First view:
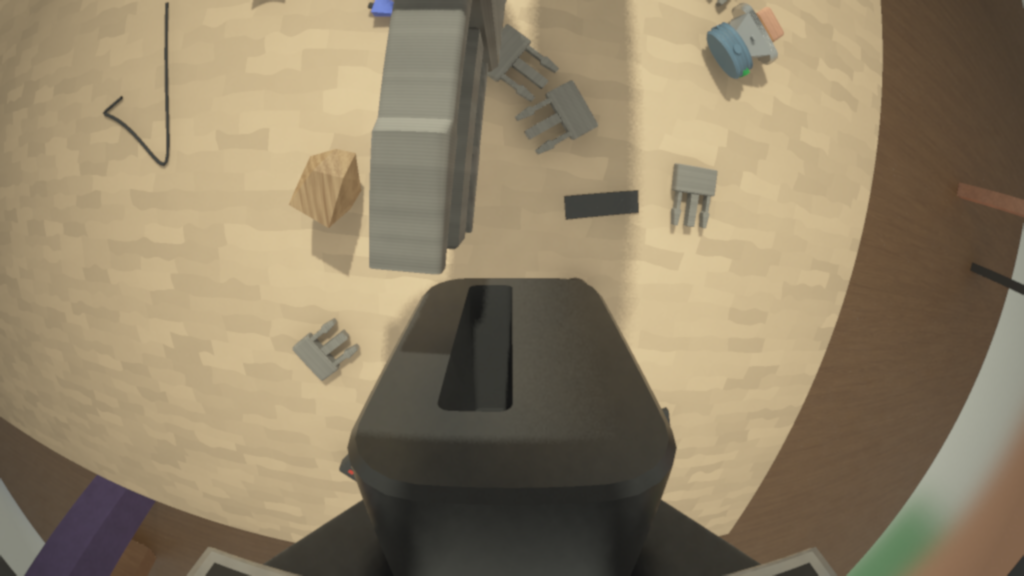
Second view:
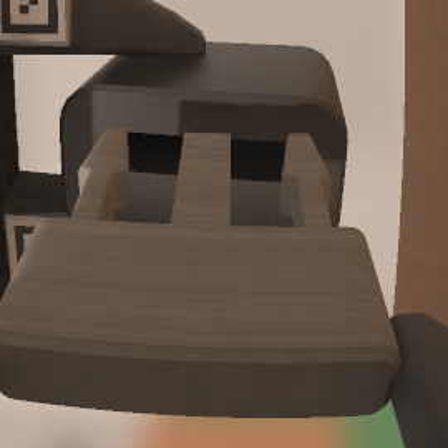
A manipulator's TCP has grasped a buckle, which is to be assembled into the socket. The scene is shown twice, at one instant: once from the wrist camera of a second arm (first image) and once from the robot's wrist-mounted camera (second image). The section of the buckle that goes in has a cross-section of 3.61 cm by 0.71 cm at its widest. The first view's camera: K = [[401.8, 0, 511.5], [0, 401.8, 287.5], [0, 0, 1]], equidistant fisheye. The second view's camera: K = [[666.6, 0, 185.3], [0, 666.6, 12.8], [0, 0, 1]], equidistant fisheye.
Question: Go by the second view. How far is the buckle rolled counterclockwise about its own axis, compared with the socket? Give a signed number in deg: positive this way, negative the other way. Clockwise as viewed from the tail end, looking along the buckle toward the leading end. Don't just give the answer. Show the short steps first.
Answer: Across its leading end, its midline runs from (106, 147) to (308, 153)
Matched to the socket, that would run from (106, 147) to (308, 153)
So it's rolled about 0°
=> 0
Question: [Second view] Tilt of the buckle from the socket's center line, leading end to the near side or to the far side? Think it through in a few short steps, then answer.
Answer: Leading end at (207, 151)
50 mm back along its center line: (188, 385)
If it were straight, that would be at (139, 344)
The difference has a component of 28.0 px to the far side
At about 7.78 px/mm, that's 28.0 / 7.78 = 3.6 mm
Its tail end leans asin(3.6 / 50) = 4° that way, so its leading end points to the near side
=> near side
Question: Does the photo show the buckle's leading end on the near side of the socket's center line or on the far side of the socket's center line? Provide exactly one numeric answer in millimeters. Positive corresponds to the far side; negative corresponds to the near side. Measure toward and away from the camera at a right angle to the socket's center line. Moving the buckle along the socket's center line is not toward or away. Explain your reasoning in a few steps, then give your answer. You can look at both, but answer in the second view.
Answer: The second view: leading end at (207, 151), socket at (215, 158)
The first view: leading end at (434, 243), socket at (484, 330)
Let g be the gap along the axis, d the offset away from the second view's camera, and s the offset to the right in the second view
s ≈ -1.7 mm
In the second view it looks -0.7 mm out along the axis: 0.39 g + 0.92 d + 0.02 s = -0.7
In the first view it looks 11.4 mm out along the axis: 0.89 g - 0.14 d + 0.42 s = 11.4
Solving: g = 12.7 mm, d = -6.1 mm
=> -6.1
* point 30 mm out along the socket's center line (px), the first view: (480, 106)
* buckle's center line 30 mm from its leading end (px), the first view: (456, 20)
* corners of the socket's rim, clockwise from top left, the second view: (115, 130), (319, 143), (316, 183), (116, 170)
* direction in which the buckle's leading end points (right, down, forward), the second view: [0.06, -0.26, 0.96]
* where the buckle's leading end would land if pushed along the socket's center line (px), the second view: (215, 125)
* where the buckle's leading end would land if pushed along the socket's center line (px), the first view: (440, 330)
